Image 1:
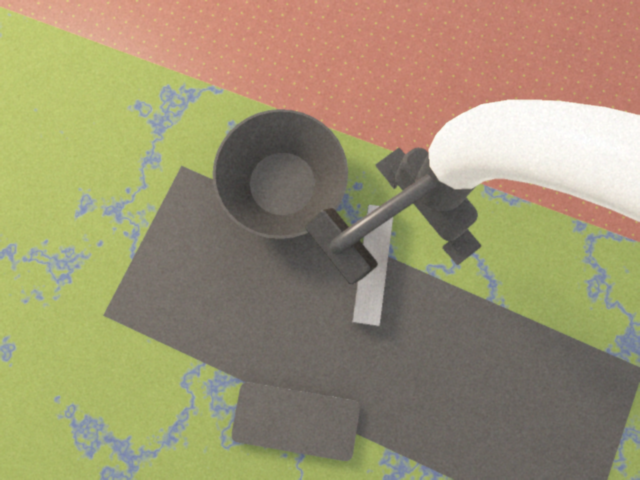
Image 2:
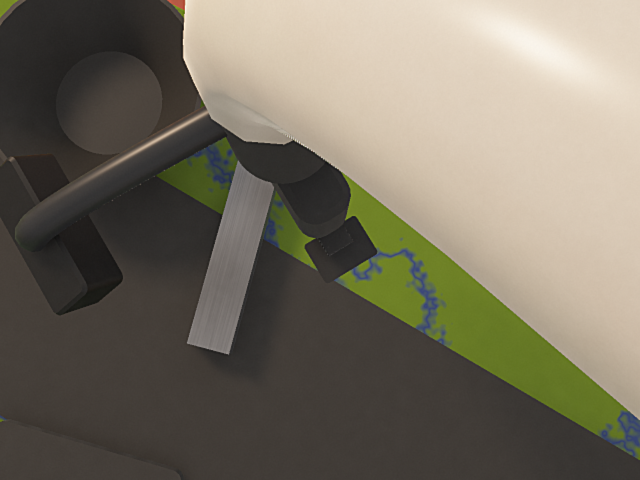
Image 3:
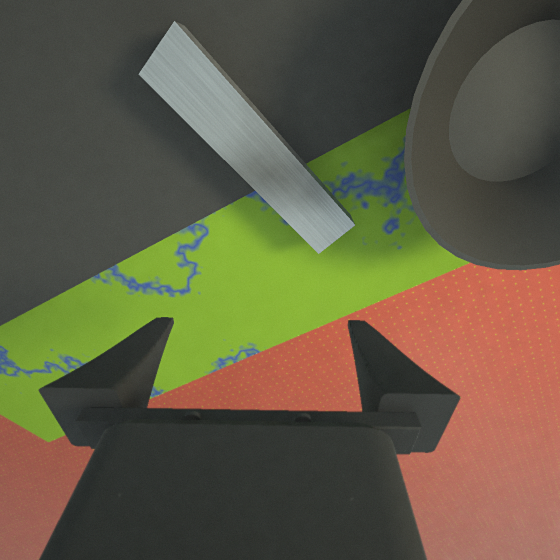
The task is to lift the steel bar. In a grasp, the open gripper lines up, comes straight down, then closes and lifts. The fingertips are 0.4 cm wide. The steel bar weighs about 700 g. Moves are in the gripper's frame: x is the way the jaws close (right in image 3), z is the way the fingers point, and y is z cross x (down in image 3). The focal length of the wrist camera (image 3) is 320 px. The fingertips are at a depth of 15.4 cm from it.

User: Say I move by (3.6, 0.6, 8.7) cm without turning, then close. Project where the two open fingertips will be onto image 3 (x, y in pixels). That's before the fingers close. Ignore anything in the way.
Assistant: (260, 248) and (377, 250)

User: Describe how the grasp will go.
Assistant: It slips out as the fingers close.

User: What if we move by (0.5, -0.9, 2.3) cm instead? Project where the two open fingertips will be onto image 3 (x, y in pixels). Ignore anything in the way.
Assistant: (193, 278) and (352, 280)

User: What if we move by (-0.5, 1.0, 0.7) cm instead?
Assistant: (171, 327) and (334, 329)

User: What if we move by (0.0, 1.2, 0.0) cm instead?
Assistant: (177, 338) and (344, 340)

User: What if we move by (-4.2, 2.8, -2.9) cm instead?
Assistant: (71, 407) and (256, 410)
